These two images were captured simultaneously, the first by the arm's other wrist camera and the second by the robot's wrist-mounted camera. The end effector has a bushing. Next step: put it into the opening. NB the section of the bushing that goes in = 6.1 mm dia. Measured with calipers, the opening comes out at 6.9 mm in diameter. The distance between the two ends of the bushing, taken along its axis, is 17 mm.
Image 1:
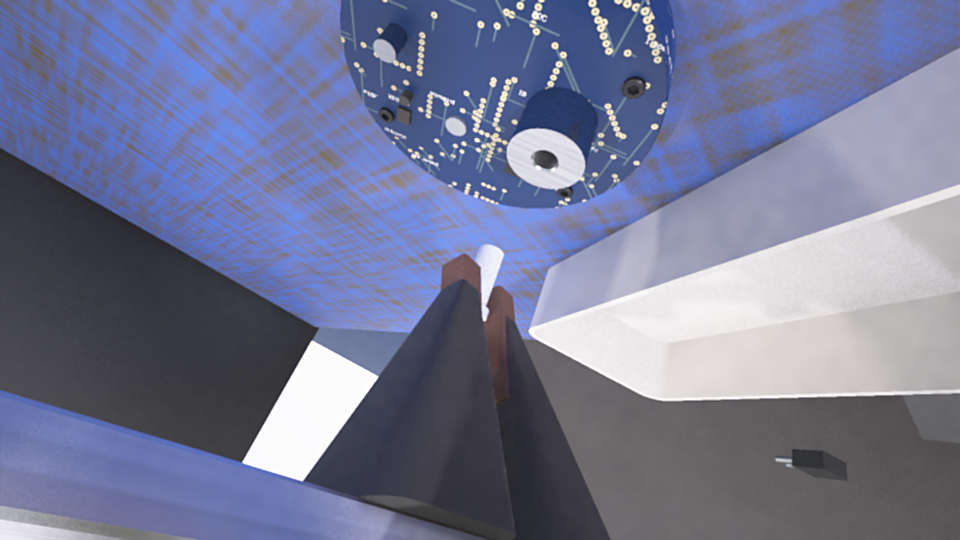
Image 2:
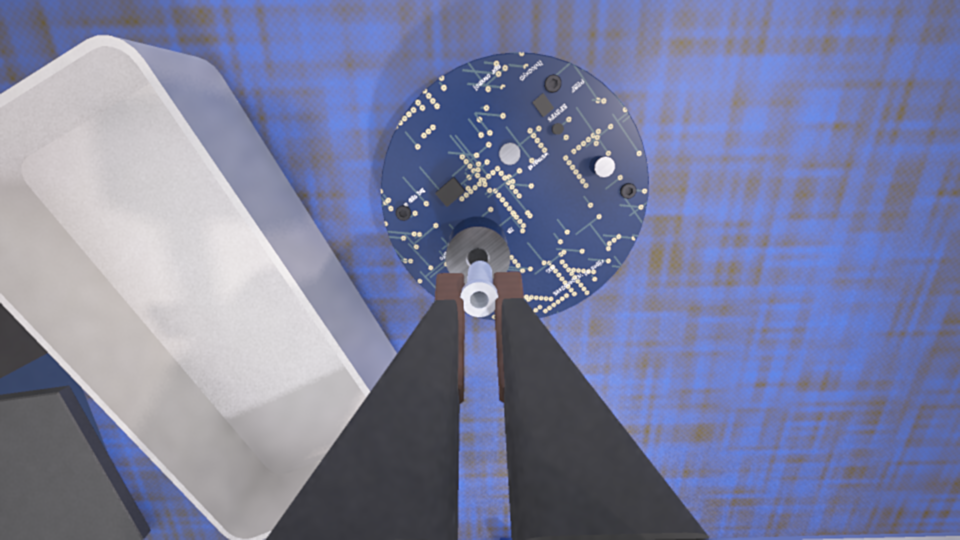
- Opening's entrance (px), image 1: [544, 161]
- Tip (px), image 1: [491, 251]
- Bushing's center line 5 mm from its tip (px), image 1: [485, 268]
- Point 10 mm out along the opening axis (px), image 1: [534, 188]
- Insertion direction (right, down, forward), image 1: [0.34, -0.83, 0.44]
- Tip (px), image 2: [480, 272]
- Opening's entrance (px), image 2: [477, 258]
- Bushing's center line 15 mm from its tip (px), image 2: [479, 295]
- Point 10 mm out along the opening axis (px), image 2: [478, 268]
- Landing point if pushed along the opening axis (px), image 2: [479, 241]
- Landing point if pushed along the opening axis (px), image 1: [526, 165]
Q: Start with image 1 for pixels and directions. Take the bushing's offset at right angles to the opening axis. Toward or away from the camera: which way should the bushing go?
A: Toward the camera
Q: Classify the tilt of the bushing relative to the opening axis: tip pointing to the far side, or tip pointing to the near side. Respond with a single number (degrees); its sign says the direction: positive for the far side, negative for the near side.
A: -0.2
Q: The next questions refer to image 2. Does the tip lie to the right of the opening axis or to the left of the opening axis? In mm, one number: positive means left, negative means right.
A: -0.5
